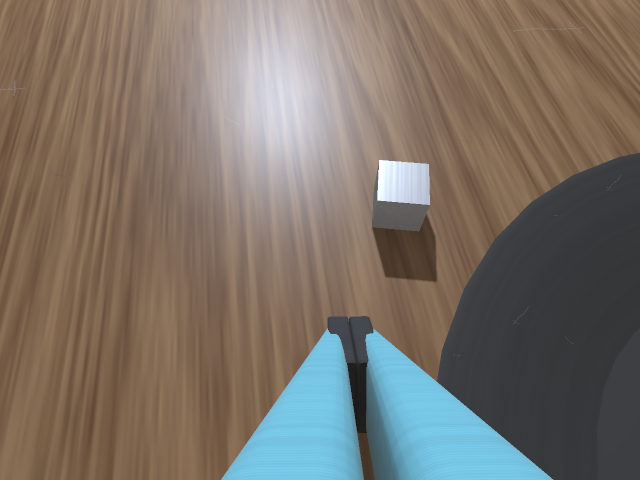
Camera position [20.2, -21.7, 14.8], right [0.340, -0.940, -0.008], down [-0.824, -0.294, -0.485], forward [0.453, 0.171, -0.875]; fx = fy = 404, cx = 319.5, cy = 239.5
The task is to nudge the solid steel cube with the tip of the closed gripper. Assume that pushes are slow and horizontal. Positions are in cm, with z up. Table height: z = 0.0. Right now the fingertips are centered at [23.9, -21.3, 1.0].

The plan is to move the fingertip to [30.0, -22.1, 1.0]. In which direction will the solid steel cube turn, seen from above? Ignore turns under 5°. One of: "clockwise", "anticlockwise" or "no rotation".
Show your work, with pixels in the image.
The push goes from [348, 345] to [411, 208].
In the image, it goes mostly up.
The center of mass is at [399, 196].
The push's line passes right of the center of mass.
Pushing up, right of the center of mass, turns it counterclockwise.
Answer: anticlockwise

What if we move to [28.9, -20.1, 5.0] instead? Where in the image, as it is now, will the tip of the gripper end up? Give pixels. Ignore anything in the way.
[365, 151]

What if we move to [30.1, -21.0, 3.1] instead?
[395, 167]

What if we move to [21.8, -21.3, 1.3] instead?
[328, 406]

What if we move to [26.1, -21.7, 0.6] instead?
[376, 294]
